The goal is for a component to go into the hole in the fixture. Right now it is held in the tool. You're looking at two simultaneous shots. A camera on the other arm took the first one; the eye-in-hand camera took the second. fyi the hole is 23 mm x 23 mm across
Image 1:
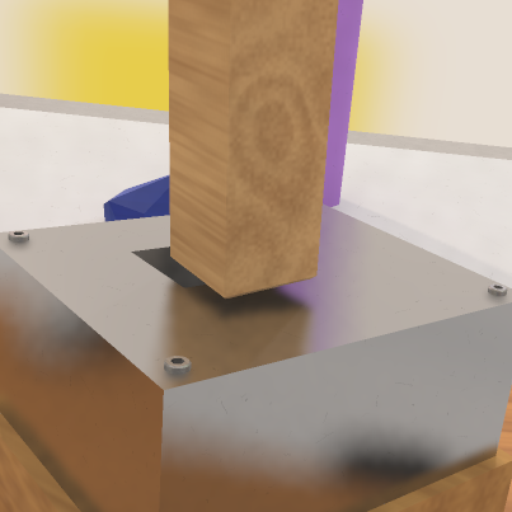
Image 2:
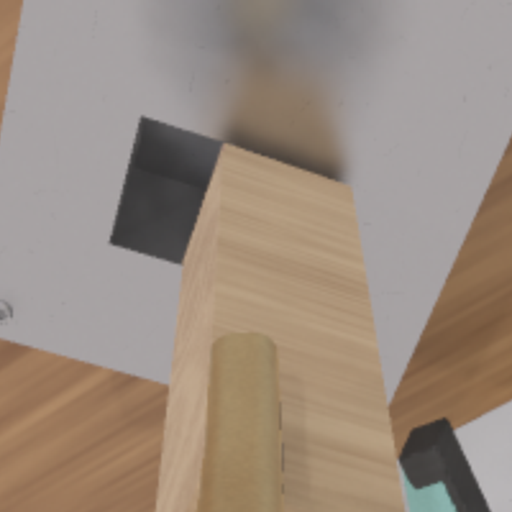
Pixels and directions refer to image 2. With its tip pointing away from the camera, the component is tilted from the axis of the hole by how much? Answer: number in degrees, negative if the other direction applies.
-4.3

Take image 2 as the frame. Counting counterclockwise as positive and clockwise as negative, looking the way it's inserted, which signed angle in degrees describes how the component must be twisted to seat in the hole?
2.0°

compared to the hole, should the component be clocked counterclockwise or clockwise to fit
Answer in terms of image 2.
counterclockwise

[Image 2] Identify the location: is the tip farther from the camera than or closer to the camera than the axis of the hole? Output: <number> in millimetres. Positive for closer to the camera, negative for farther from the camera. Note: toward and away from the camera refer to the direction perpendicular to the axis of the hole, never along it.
-1.1

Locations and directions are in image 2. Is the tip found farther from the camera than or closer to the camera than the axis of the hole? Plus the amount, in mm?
farther, 1.1 mm
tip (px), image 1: [243, 270]
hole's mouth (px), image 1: [203, 262]
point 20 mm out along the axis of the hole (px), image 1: [208, 172]
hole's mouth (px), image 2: [190, 202]
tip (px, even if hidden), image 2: [265, 222]
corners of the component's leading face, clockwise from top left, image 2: [227, 147], [343, 187], [299, 289], [190, 255]
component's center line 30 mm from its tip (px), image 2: [266, 314]
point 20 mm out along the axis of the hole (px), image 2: [182, 249]
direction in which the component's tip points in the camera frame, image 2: [0.00, -0.64, 0.77]
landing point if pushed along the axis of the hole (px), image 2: [265, 216]
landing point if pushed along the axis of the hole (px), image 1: [242, 281]

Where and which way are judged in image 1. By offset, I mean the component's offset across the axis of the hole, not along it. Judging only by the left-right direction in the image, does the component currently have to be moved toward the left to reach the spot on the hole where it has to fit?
Yes
